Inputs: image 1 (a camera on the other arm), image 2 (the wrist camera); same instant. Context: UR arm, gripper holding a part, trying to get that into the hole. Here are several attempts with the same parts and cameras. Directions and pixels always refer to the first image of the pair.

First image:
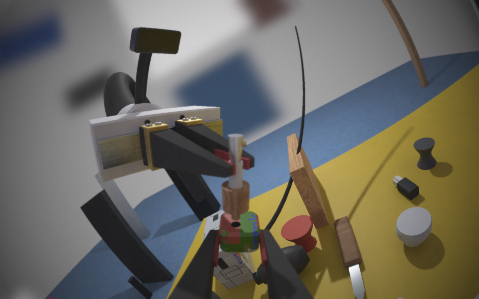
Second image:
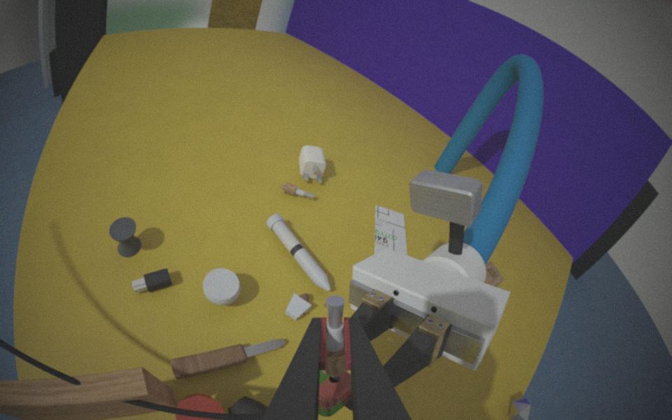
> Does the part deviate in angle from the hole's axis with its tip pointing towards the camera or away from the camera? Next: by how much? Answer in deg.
0°
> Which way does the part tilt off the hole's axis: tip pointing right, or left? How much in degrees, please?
0°
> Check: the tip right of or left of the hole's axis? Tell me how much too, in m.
0.000 m
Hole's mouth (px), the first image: (235, 224)
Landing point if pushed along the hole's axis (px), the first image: (235, 224)

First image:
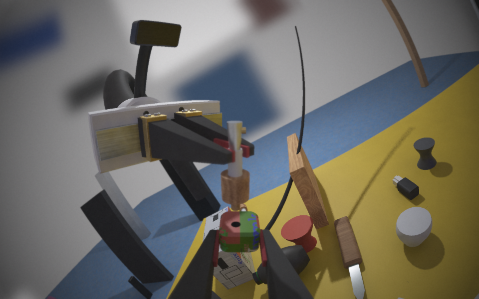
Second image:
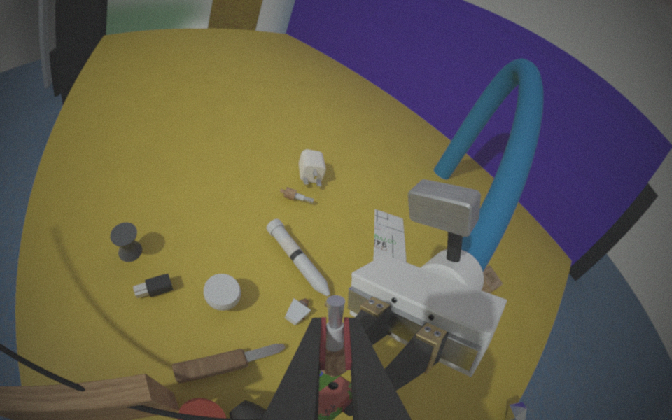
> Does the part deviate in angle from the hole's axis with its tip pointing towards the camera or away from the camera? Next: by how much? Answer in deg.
0°
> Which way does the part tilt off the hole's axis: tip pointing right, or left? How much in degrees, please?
0°
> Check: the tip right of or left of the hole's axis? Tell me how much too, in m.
0.000 m
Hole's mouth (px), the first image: (235, 224)
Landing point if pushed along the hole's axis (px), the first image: (235, 224)

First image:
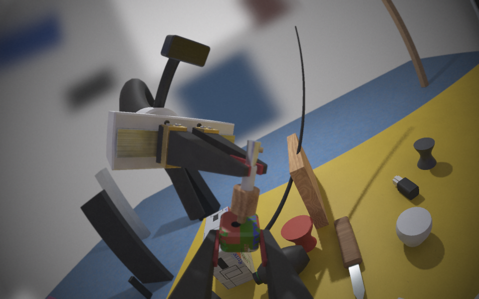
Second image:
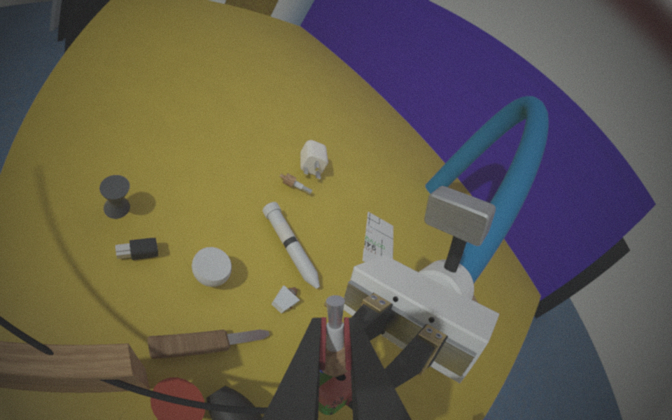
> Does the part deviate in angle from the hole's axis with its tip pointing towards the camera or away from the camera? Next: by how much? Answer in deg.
9° towards
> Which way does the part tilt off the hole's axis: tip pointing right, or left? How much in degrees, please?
8° left
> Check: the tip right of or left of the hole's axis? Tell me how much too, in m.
0.003 m right
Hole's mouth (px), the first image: (235, 224)
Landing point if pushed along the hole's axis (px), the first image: (241, 222)
